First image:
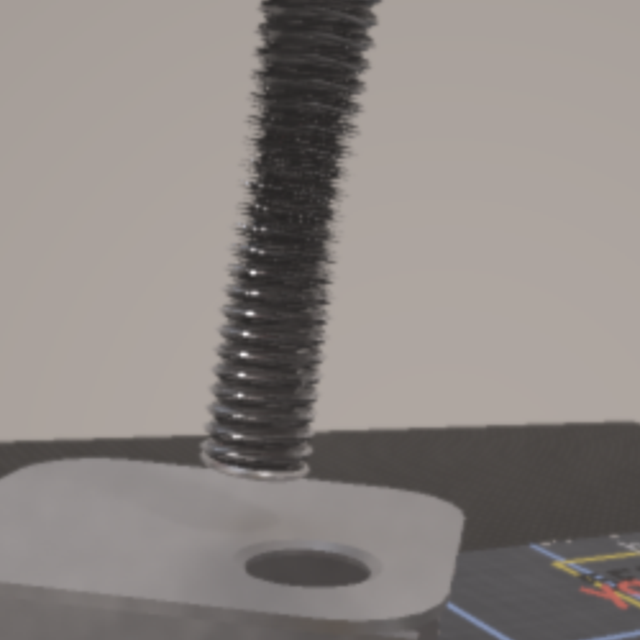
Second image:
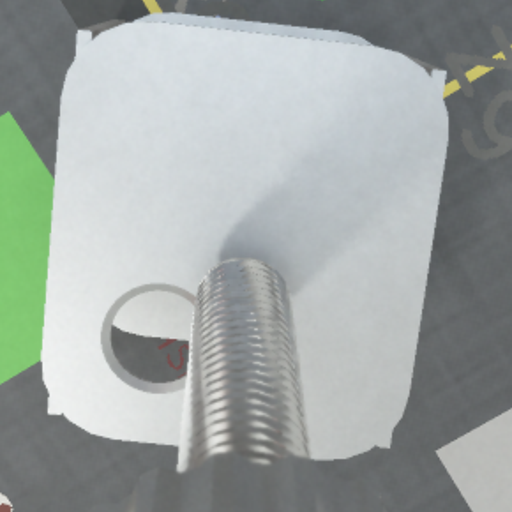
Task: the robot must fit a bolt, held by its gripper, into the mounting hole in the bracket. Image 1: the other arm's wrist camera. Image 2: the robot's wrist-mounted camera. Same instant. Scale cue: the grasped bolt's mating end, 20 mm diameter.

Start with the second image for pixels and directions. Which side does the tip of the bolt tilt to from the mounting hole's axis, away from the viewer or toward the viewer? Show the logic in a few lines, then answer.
Tip at [243, 300]
50 mm back along its center line: [244, 414]
If it were straight, that would be at [245, 388]
The difference has a component of 26.2 px away from the viewer
At about 5.87 px/mm, that's 26.2 / 5.87 = 4.5 mm
Its tail end leans asin(4.5 / 50) = 5° that way, so its tip points toward the viewer
=> Toward

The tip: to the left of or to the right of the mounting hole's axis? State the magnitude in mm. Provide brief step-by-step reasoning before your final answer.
Tip at [243, 300], mounting hole at [158, 339]
Gap along the axis ≈ 11.1 mm
Pushed straight in, it lands at [242, 286]
Its miss has a component of 78.3 px to the right
Scale that way ≈ 4.63 px/mm
Offset = 78.3 / 4.63 = 16.9 mm
=> Right, 16.9 mm

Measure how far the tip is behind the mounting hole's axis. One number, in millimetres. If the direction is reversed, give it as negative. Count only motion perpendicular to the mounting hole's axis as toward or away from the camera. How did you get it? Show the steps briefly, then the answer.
The second image: tip at [243, 300], mounting hole at [158, 339]
The first image: tip at [254, 467], mounting hole at [308, 561]
Let g be the gap along the axis, d the offset away from the second image's camera, and s the offset to the right in the second image
s ≈ 16.9 mm
In the second image it looks -11.1 mm out along the axis: 0.32 g + 0.94 d - 0.1 s = -11.1
In the first image it looks 16.5 mm out along the axis: 0.95 g - 0.05 d + 0.31 s = 16.5
Solving: g = 11.1 mm, d = -13.8 mm
=> -13.8

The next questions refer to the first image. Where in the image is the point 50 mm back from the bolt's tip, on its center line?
[294, 183]

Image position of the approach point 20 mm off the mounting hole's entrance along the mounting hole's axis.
[315, 445]

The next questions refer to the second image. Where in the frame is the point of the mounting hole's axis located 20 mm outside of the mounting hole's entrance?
[151, 371]

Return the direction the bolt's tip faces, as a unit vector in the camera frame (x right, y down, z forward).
[0.00, -0.30, 0.95]

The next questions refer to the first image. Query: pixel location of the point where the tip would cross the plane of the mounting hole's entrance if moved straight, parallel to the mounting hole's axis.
[251, 526]

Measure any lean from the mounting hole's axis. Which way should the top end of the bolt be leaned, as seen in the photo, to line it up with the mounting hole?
Left

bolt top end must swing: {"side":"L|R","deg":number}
{"side":"L","deg":5}
